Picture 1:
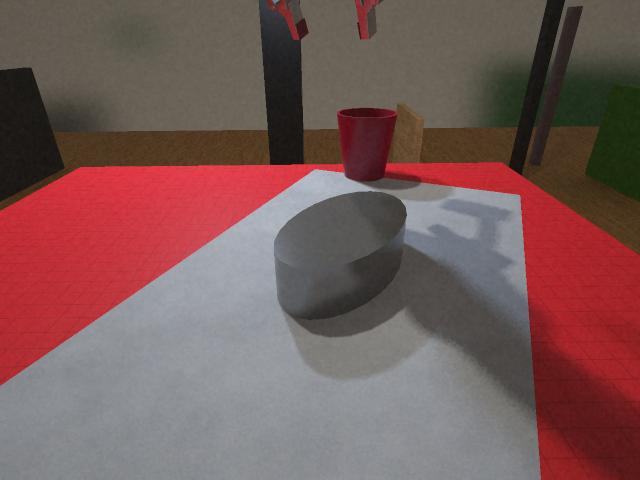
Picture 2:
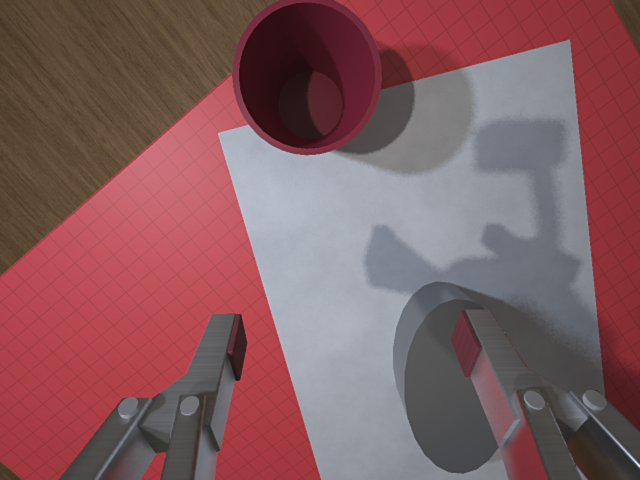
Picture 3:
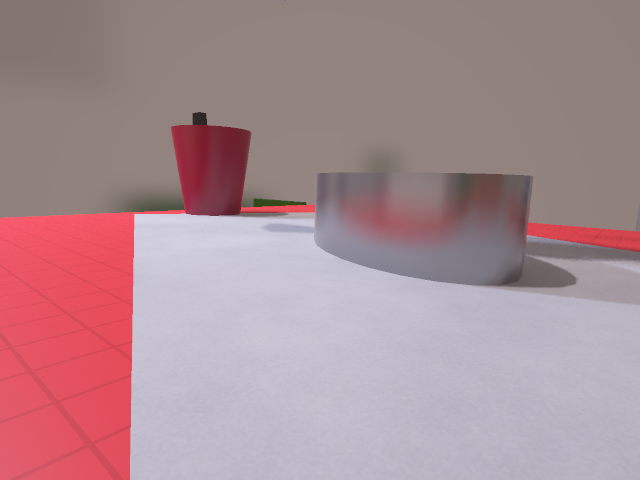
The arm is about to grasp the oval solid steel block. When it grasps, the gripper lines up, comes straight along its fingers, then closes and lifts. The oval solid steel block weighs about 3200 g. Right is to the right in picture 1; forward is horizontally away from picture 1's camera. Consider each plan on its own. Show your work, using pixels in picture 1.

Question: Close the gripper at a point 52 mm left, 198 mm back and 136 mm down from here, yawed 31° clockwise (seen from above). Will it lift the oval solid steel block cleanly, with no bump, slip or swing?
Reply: Open fingertips: (253, 236) and (280, 285)
Their height above the table: 35 mm
Way in: clear.
The fingers overlap it by 3 mm from their tips.
They only catch its edge, so the first finger pushes it aside.
Answer: No

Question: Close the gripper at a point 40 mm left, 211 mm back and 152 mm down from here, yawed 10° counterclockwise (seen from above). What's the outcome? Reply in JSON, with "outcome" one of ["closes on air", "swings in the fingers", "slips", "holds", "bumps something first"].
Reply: Open fingertips: (240, 274) and (328, 301)
Their height above the table: 20 mm
Way in: clear.
The fingers overlap it by 20 mm from their tips.
They meet a corner or a slope.
That's too steep for friction to hold.
Answer: {"outcome": "slips"}

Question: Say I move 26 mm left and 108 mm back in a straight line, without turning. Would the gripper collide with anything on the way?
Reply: Path of the gripper's tip: (332, 36) to (302, 35)
Height above the table: 172 mm to 172 mm
Nothing is in the way.
Answer: No
